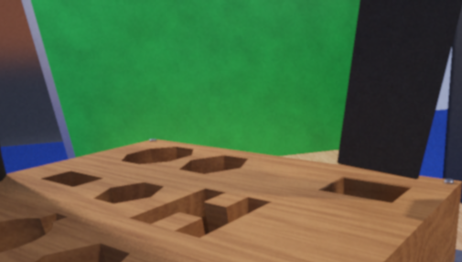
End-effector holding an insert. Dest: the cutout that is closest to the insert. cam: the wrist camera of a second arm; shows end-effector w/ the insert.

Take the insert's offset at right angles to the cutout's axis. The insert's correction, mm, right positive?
-7 mm
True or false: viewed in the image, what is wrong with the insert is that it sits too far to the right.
True
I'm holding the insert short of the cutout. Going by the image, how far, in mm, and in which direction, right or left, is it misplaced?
7 mm, right
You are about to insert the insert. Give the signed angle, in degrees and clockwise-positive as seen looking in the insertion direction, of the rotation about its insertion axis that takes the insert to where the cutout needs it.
+20.7°
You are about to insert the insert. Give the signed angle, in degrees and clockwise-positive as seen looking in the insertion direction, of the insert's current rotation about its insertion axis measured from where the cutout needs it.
-20.7°
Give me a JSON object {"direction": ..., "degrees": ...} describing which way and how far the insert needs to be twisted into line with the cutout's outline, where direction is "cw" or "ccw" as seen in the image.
{"direction": "cw", "degrees": 20.7}
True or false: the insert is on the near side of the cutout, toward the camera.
True
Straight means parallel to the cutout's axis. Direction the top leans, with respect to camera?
Toward the camera.
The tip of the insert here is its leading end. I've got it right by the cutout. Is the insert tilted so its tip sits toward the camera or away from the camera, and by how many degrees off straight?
Tip away from the camera, 6.4°
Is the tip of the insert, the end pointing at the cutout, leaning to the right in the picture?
No
